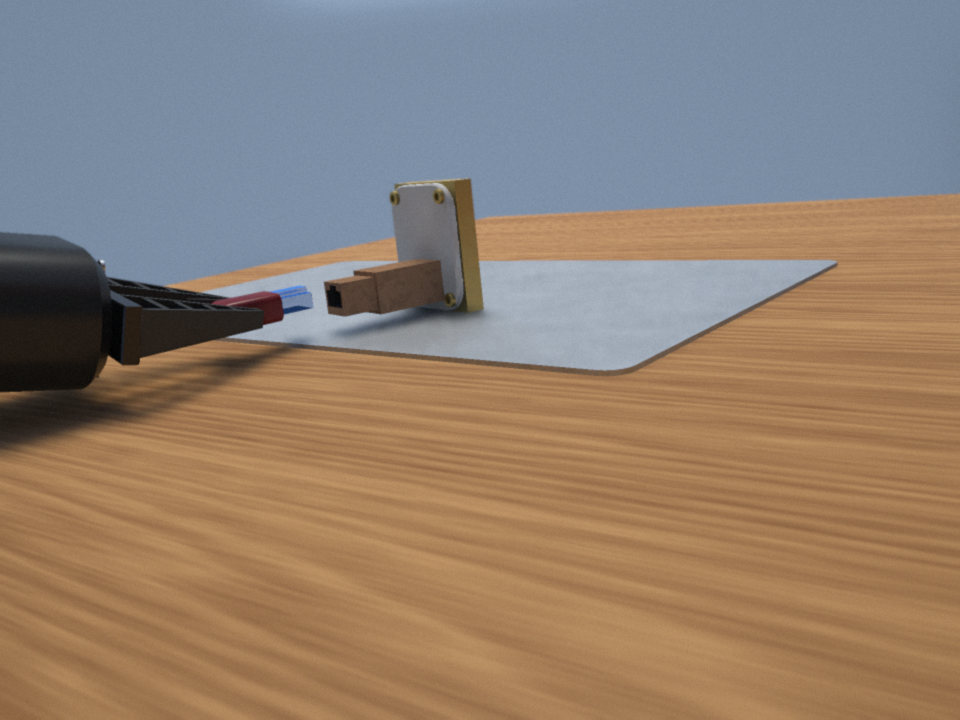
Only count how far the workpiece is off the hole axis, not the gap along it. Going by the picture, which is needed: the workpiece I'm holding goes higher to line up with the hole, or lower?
lower

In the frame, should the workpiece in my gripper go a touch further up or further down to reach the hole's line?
down

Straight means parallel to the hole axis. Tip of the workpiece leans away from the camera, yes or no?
Yes

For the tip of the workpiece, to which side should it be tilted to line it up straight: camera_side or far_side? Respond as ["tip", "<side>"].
["tip", "camera_side"]

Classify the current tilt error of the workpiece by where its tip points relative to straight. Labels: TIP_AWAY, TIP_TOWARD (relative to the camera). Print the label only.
TIP_AWAY

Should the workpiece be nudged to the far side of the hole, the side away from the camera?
No
